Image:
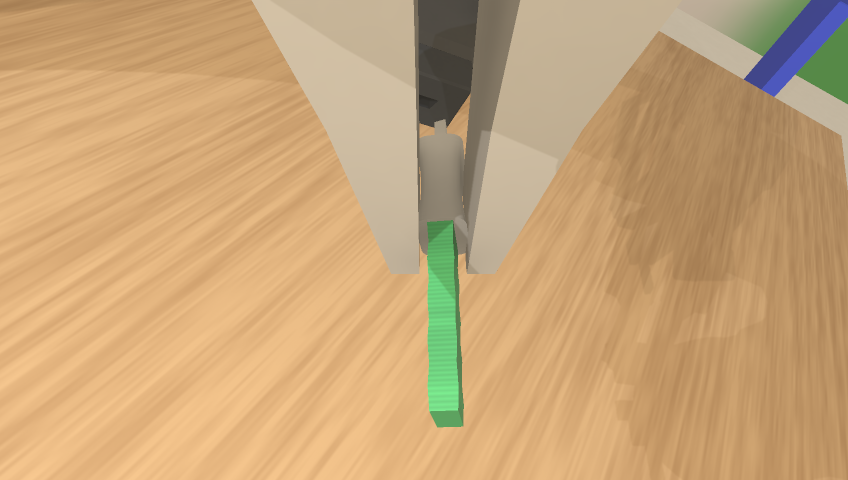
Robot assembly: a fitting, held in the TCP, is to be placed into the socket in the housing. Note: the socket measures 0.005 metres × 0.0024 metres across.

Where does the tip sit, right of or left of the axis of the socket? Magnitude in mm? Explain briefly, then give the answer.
Tip at (441, 128), socket at (422, 101)
Gap along the axis ≈ 6.2 mm
Pushed straight in, it lands at (440, 101)
Its miss has a component of 17.9 px right
Scale that way ≈ 5.79 px/mm
Offset = 17.9 / 5.79 = 3.1 mm
=> Right, 3.1 mm
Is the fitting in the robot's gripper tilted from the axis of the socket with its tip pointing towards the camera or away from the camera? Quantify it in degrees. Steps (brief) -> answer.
Tip at (441, 128)
30 mm back along its center line: (444, 290)
If it were straight, that would be at (444, 290)
The difference has a component of 0.0 px away from the camera
At about 3.13 px/mm, that's 0.0 / 3.13 = 0.0 mm
Its rear end leans asin(0.0 / 30) = 0° that way
=> 0°
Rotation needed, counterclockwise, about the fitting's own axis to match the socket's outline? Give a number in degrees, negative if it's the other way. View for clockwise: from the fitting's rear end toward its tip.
59
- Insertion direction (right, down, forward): [0.00, -0.86, 0.51]
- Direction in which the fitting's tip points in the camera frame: [0.00, -0.86, 0.51]
